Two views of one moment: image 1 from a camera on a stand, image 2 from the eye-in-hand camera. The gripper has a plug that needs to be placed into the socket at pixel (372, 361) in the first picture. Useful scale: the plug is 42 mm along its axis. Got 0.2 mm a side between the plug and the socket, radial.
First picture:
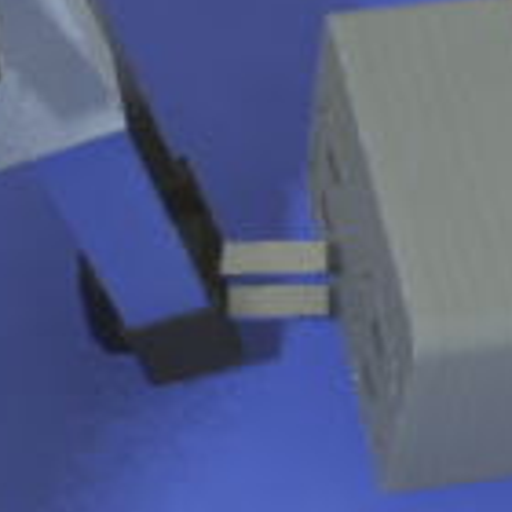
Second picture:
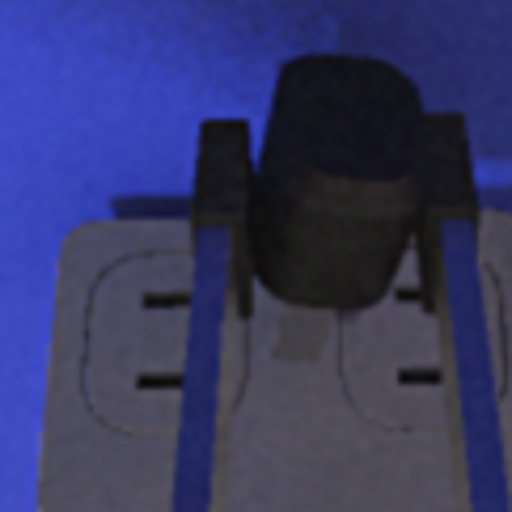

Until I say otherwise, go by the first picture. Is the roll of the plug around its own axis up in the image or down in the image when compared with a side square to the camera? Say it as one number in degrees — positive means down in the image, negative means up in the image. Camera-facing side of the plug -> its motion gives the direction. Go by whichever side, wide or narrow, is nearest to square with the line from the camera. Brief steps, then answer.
Across its leading end, its midline runs from (328, 295) to (328, 265)
Square to the camera, that would run from (328, 299) to (328, 261)
So it's rolled about 35° up in the image
Answer: -35

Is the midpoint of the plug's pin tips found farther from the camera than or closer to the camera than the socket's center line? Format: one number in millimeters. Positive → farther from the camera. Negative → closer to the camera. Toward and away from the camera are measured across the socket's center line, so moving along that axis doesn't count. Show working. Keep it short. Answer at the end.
The first picture: leading end at (328, 280), socket at (372, 361)
The second picture: leading end at (292, 318), socket at (165, 339)
Let g be the gap along the axis, d the offset away from the first picture's camera, and s the offset downward in the first picture
s ≈ -14.4 mm
In the first picture it looks 5.9 mm out along the axis: 0.98 g + 0.21 d = 5.9
In the second picture it looks 17.5 mm across the axis (right is positive): 0.78 d - 0.62 s = 17.5
Solving: g = 3.7 mm, d = 11.0 mm
Answer: +11.0

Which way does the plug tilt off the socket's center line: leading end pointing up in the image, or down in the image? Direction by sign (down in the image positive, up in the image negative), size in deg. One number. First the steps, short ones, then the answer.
Leading end at (328, 280)
30 mm back along its center line: (155, 284)
If it were straight, that would be at (156, 302)
The difference has a component of 18.8 px up in the image
At about 5.91 px/mm, that's 18.8 / 5.91 = 3.2 mm
Its rear end leans asin(3.2 / 30) = 6° that way, so its leading end points down in the image
Answer: +6

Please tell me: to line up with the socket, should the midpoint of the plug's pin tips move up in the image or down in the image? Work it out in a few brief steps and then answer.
Leading end at (328, 280), socket at (372, 361)
Gap along the axis ≈ 3.8 mm
Pushed straight in, it lands at (350, 277)
Its miss has a component of 85.4 px up in the image
Scale that way ≈ 5.95 px/mm
Offset = 85.4 / 5.95 = 14.4 mm
Answer: down

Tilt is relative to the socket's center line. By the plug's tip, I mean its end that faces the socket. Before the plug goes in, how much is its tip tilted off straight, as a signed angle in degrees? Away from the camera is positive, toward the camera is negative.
-13°

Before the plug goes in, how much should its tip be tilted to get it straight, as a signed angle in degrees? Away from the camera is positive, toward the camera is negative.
+13°

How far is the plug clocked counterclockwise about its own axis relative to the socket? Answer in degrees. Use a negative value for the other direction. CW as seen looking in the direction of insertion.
0
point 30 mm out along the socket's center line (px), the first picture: (197, 384)
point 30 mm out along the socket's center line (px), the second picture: (134, 233)
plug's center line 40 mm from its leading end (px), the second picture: (353, 126)
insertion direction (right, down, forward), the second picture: [0.08, 0.59, 0.80]
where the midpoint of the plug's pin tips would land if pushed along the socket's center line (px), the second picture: (293, 330)
